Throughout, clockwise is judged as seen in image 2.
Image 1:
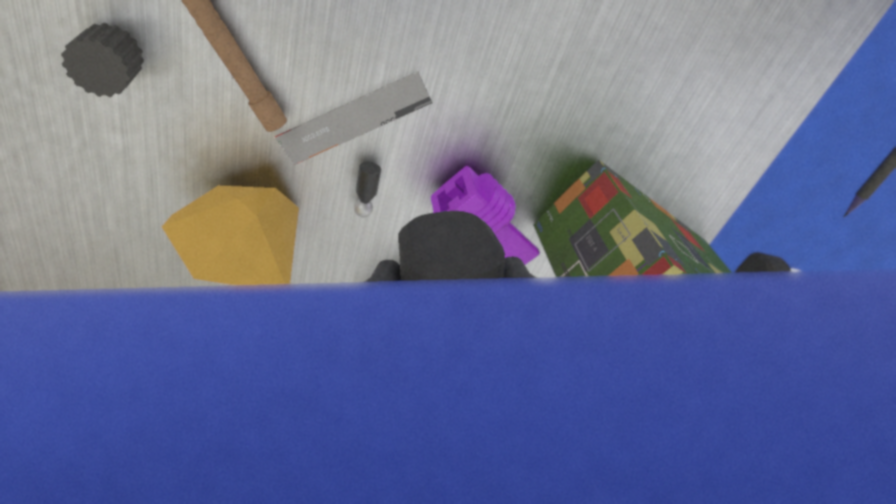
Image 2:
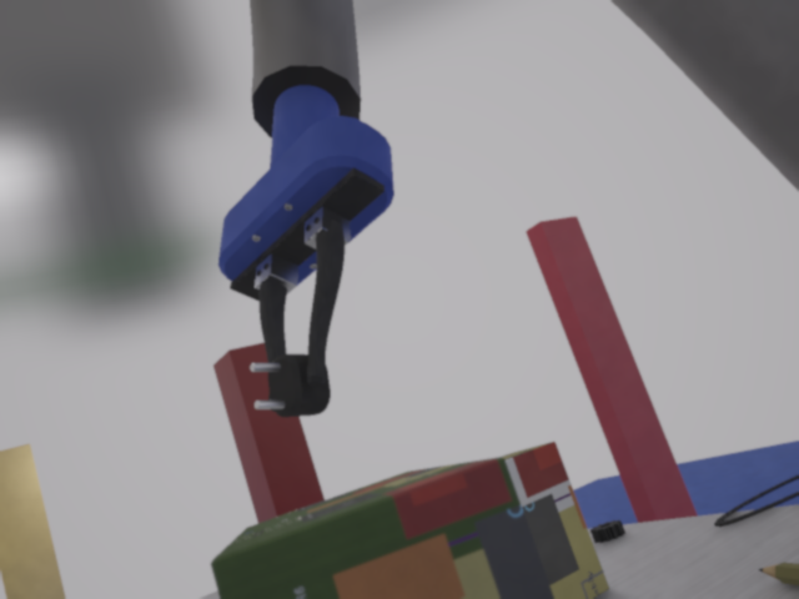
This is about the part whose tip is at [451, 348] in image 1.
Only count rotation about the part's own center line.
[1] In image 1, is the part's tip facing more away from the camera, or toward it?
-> away
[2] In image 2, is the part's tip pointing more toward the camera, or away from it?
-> toward
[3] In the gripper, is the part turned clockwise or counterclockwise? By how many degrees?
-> 12.7° clockwise
